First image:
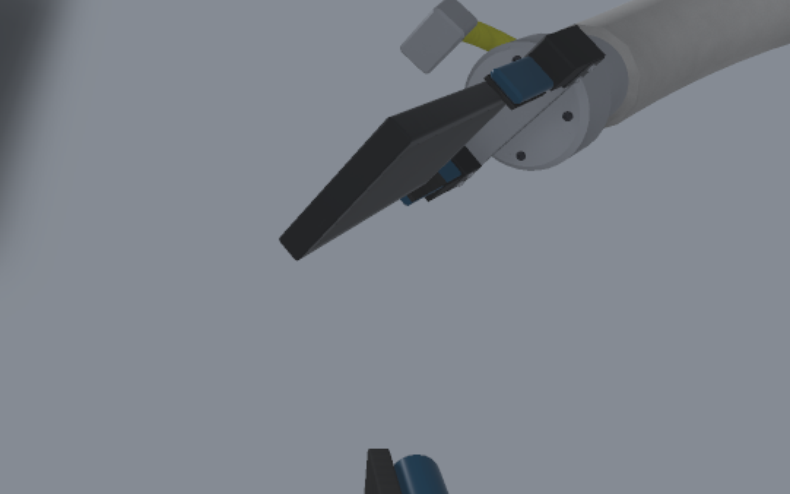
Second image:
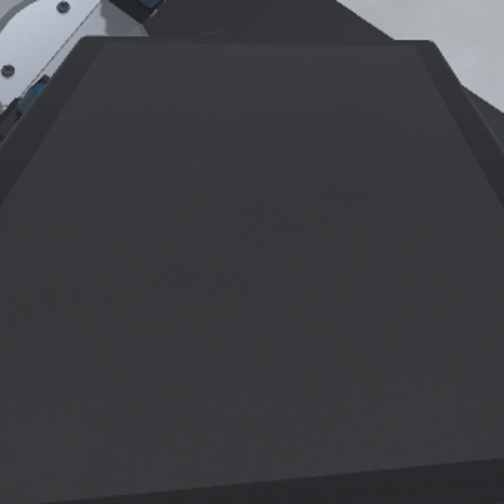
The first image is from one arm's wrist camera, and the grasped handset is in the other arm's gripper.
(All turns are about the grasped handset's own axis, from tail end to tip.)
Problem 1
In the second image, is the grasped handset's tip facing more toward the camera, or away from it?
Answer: Away
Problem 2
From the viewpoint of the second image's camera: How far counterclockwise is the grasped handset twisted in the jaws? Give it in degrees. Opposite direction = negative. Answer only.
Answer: -2
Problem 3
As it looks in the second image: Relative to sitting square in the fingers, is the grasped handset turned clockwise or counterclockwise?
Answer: Clockwise
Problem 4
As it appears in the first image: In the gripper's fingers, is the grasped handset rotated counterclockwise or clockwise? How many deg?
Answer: Counterclockwise, 2 degrees
